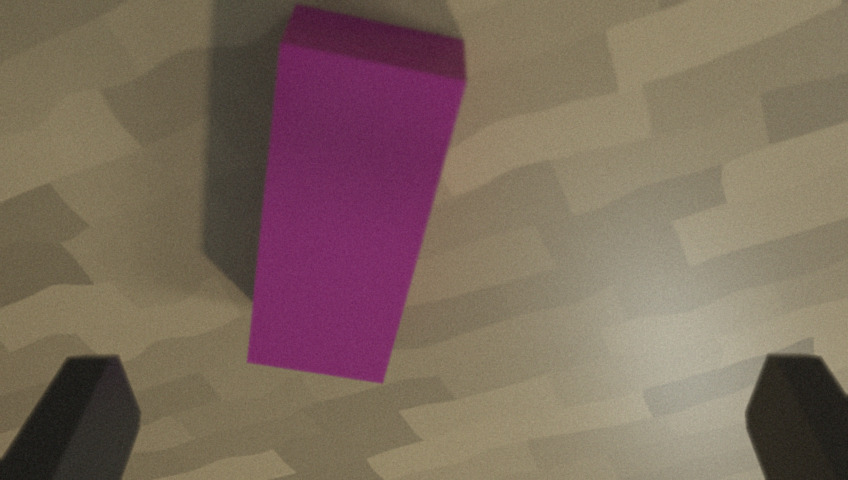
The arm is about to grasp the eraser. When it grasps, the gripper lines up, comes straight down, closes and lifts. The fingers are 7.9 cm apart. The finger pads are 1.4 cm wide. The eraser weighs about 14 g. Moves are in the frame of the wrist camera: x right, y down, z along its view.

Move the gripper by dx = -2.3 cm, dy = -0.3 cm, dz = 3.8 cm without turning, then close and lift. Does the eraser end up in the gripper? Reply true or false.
true

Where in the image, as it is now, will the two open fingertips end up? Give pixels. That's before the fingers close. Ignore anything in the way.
[85, 324] and [531, 323]

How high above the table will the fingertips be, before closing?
0.6 cm

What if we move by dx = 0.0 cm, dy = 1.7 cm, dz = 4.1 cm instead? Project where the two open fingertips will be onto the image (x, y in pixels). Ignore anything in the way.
[218, 435] and [654, 436]

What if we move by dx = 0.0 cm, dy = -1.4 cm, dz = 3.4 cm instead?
[207, 267] and [666, 265]

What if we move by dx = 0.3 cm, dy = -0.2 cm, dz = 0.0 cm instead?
[152, 367] and [777, 366]

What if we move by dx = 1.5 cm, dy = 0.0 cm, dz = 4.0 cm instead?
[298, 341] and [738, 340]
